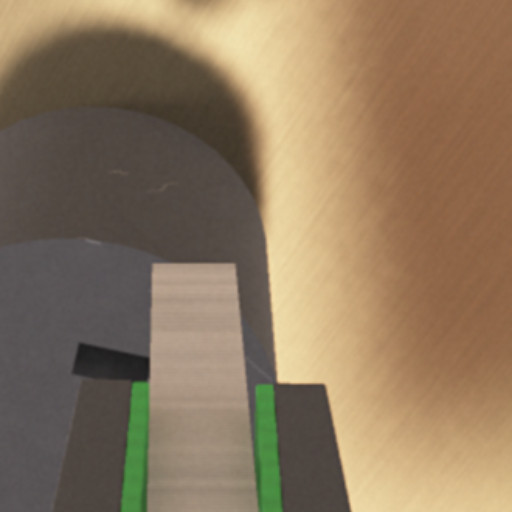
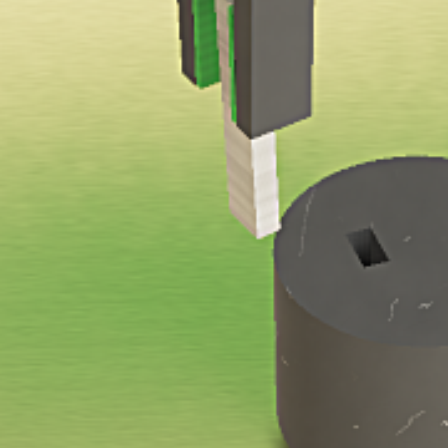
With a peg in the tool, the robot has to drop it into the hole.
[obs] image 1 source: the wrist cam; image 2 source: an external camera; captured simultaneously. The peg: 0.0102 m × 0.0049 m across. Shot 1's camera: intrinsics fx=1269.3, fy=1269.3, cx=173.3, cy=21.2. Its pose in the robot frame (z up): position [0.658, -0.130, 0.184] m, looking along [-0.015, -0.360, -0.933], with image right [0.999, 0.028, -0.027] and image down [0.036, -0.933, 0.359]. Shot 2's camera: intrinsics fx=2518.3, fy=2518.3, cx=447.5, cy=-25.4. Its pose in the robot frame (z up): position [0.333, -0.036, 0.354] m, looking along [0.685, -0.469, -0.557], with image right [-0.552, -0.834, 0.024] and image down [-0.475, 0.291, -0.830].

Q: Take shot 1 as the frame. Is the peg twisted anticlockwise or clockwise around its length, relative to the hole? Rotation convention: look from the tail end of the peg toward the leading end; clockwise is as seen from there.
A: anticlockwise
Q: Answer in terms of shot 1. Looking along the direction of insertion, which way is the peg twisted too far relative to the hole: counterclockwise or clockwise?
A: counterclockwise
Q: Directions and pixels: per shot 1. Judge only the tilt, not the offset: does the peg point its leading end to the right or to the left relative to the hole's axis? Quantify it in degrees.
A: left, 1.7°
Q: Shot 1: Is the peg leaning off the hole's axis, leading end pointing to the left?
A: yes
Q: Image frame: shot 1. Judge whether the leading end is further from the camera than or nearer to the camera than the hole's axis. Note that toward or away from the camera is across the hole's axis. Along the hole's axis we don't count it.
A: nearer
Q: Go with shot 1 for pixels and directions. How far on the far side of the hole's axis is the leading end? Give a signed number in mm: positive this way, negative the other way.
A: -19
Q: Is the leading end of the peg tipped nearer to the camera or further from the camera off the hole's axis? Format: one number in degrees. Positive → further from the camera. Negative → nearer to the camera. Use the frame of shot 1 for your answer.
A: 1.1
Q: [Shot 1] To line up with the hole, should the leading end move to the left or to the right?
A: left
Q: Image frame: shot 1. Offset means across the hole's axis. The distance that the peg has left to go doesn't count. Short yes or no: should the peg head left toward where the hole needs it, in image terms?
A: Yes
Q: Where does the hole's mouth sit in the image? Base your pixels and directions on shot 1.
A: (113, 366)
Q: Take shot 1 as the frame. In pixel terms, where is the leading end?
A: (193, 278)
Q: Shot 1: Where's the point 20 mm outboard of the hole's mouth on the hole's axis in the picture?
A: (101, 467)
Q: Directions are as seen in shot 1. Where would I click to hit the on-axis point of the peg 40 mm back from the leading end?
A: (201, 503)
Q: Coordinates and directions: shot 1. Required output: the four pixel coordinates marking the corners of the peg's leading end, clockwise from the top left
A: (156, 265), (230, 264), (230, 292), (156, 292)
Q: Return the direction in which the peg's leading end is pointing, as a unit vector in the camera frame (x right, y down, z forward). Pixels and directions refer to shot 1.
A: [0.00, -0.34, 0.94]
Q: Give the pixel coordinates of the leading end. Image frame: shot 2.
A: (254, 222)
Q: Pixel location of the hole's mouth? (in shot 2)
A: (367, 247)
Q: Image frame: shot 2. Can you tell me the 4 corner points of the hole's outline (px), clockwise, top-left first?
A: (344, 233), (370, 227), (389, 261), (363, 267)
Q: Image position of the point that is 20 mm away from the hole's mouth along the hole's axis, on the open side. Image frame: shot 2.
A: (367, 165)
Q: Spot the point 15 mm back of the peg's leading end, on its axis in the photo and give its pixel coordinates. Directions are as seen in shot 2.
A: (250, 159)
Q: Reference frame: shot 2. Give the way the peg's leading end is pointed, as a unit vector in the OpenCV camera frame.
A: [0.01, 0.84, 0.54]
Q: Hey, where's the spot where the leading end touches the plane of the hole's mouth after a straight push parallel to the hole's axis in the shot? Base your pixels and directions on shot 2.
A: (255, 251)
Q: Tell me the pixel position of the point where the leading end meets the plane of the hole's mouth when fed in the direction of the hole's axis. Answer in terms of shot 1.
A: (194, 248)
